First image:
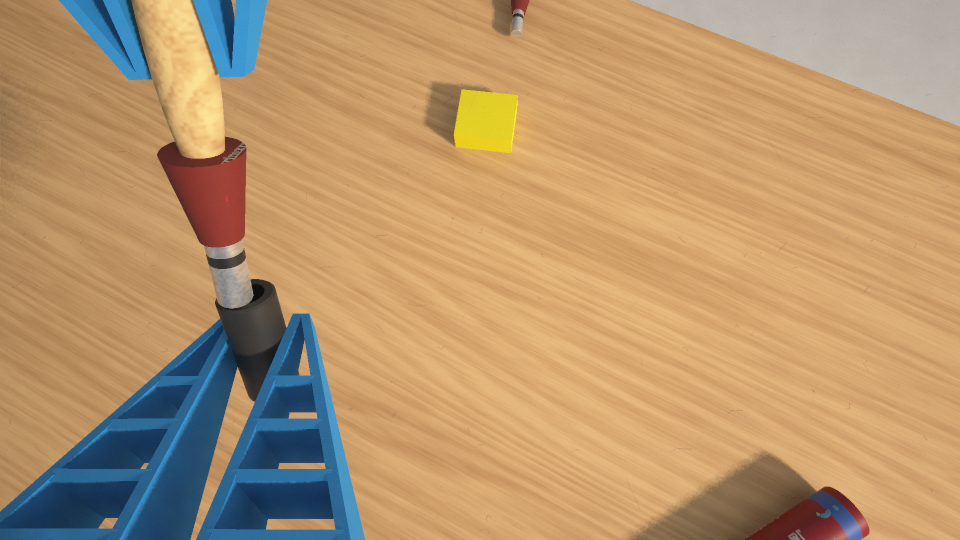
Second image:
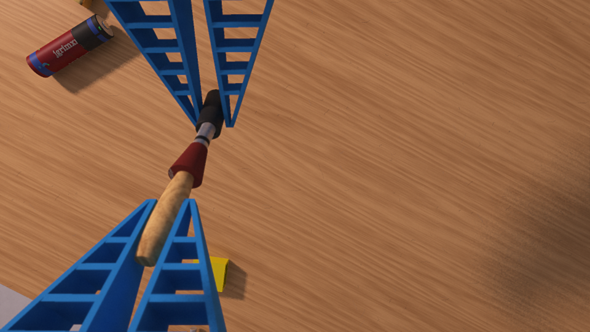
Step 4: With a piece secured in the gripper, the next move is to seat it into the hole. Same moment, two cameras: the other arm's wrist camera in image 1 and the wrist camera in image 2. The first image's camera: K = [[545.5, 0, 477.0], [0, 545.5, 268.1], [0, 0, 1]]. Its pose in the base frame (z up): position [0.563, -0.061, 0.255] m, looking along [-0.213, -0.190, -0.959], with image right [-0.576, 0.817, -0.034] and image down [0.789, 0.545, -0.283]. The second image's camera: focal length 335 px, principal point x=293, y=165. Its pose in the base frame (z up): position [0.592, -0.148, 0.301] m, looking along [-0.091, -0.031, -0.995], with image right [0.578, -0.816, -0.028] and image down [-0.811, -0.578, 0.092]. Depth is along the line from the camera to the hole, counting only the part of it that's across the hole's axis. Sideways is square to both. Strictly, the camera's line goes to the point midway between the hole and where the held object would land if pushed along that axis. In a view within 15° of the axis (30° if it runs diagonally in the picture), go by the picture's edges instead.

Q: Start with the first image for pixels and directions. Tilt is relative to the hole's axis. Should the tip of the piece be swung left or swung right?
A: It should be swung right.
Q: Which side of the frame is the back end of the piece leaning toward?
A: Right
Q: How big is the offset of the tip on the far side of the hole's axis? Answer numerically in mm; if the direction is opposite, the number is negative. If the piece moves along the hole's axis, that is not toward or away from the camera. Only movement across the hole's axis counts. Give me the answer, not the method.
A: -1.3
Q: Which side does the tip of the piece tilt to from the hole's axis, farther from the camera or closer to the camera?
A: farther
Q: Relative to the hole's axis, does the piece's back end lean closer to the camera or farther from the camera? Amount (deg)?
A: 4° closer
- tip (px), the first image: x=235, y=298
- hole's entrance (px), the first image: x=245, y=294
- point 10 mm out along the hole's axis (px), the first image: x=230, y=248
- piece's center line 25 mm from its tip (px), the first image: x=208, y=174
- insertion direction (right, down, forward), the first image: [0.03, 0.84, 0.55]
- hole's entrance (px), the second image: x=207, y=130
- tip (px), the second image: x=208, y=127
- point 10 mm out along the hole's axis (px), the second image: x=203, y=146
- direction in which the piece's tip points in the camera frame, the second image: [0.12, -0.70, 0.70]
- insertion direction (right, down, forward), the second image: [0.02, -0.71, 0.70]
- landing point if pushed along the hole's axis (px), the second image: x=209, y=127
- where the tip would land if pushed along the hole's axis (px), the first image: x=236, y=300
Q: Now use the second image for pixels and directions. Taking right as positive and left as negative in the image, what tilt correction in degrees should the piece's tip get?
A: -5°
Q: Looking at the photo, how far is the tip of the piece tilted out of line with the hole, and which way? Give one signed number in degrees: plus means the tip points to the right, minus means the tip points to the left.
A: 5°
